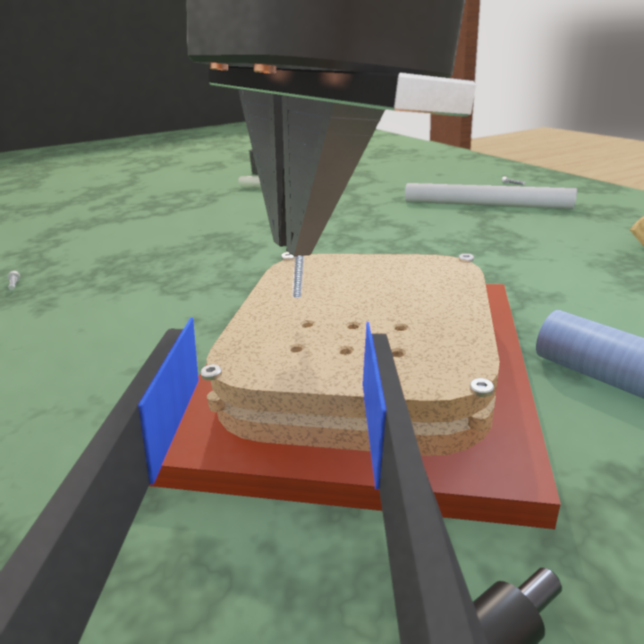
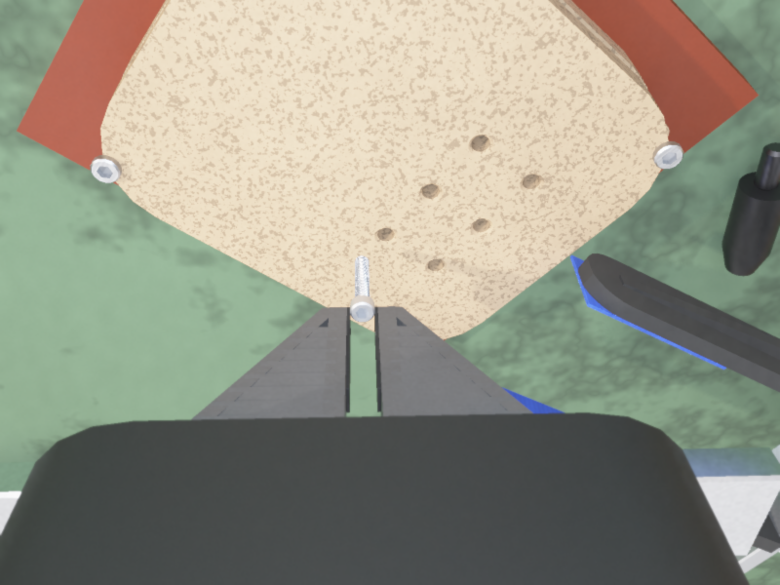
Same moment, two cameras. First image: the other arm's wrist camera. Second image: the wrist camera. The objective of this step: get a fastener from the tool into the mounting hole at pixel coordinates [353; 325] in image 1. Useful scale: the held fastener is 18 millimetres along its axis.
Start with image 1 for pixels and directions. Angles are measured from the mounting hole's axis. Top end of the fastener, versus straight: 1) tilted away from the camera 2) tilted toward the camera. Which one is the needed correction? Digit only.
2
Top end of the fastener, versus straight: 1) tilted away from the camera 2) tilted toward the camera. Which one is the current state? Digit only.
1
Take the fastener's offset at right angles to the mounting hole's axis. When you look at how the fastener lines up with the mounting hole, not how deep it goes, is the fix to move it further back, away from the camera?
No
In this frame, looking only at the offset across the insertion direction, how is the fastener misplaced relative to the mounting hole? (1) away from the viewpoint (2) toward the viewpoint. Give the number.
1
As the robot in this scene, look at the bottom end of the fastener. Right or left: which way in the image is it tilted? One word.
left
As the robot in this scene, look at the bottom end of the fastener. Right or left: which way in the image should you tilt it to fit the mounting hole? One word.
right
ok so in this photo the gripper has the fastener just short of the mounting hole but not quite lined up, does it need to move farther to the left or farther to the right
farther to the right
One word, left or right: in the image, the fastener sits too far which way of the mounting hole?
left
